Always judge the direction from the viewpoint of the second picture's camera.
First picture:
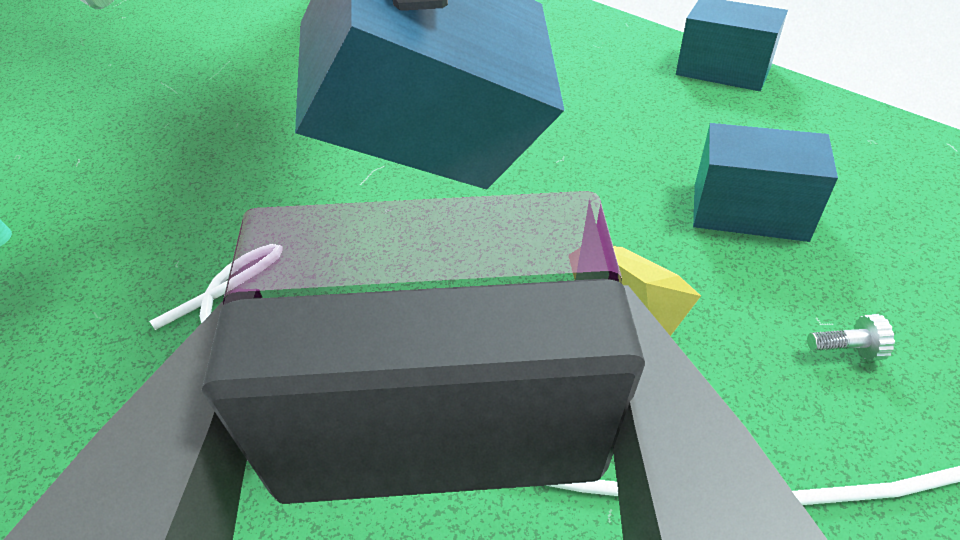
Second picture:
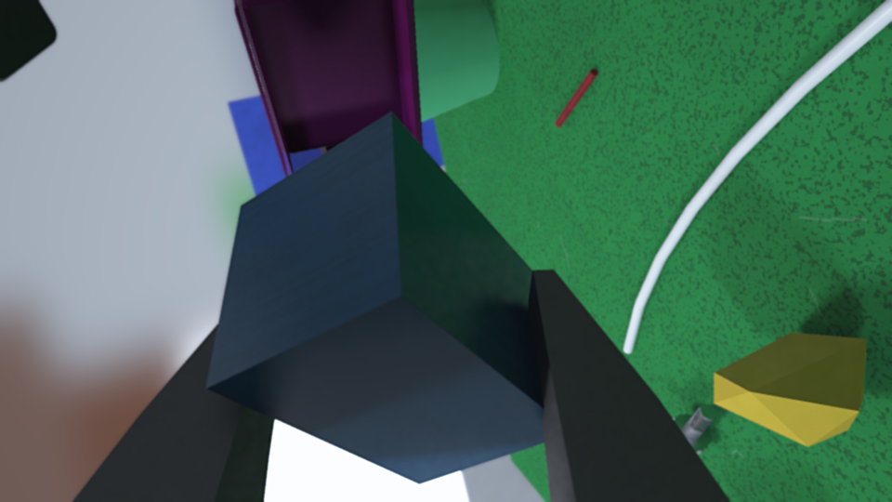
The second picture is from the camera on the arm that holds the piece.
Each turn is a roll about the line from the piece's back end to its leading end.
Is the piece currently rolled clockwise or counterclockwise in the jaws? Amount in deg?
31° counterclockwise
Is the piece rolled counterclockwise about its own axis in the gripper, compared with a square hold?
yes
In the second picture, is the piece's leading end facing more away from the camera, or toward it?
away
